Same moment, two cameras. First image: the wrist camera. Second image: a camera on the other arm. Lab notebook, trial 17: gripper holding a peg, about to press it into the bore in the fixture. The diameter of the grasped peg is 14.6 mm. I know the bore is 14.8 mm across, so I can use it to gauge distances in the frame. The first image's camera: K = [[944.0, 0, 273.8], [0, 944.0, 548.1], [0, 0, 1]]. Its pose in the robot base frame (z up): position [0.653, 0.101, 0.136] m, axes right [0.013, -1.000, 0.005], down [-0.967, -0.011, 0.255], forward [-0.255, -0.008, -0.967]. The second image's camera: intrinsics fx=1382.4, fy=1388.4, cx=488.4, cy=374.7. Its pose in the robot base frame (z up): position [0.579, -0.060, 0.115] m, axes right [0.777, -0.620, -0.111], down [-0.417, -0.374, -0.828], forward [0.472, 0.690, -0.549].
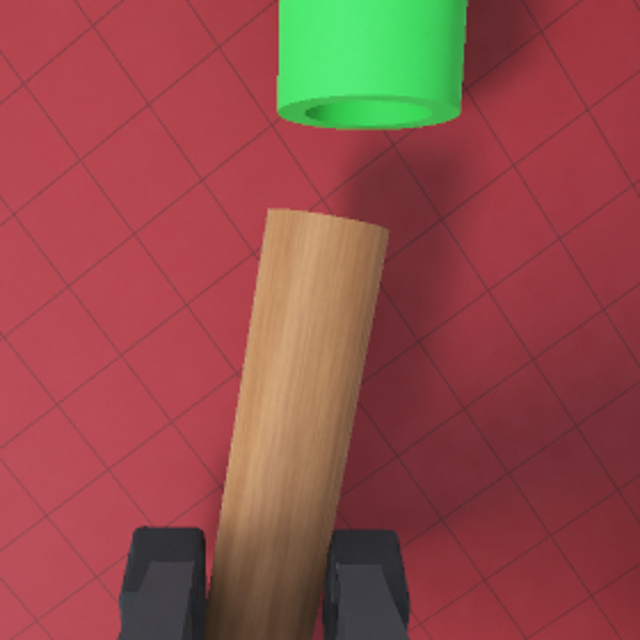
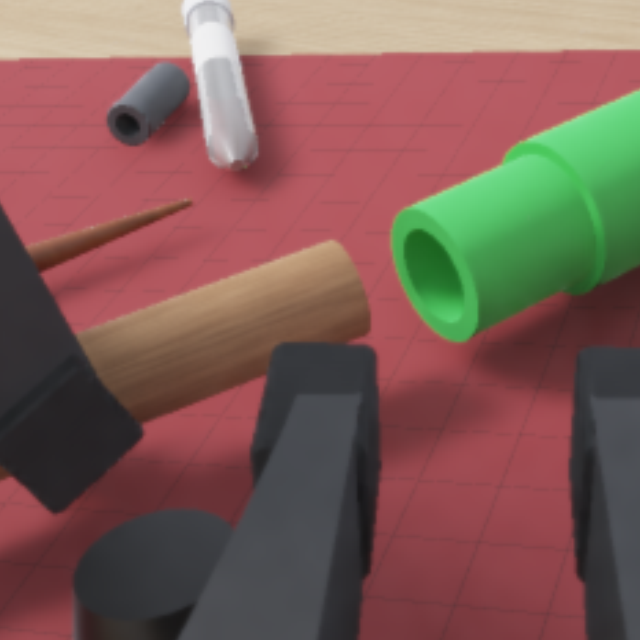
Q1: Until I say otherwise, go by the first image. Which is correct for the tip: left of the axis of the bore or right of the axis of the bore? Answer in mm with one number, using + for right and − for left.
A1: -4
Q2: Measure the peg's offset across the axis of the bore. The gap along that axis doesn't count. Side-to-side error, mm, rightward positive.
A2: -4 mm
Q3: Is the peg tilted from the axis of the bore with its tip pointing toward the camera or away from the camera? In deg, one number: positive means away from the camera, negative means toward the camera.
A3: 0
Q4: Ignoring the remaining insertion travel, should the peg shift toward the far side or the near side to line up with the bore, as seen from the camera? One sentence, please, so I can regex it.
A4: It should shift toward the far side.
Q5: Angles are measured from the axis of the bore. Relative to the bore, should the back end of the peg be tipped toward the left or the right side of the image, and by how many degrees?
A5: Toward the right side, 9 degrees
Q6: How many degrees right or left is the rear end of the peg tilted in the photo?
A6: 9° left.
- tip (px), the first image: (328, 220)
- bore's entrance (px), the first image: (368, 113)
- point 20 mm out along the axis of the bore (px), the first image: (361, 291)
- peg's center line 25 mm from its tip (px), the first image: (292, 428)
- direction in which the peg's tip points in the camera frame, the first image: [0.16, -0.95, -0.26]
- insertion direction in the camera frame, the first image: [0.02, -0.97, -0.25]
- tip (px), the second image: (348, 288)
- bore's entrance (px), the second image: (433, 276)
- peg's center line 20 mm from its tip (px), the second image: (219, 337)
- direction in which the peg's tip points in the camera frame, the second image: [0.86, -0.36, 0.36]
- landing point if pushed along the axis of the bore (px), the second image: (414, 256)
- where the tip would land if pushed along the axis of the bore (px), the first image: (332, 110)
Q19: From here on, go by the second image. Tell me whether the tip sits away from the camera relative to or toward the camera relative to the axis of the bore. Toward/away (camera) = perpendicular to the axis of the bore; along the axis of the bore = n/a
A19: away
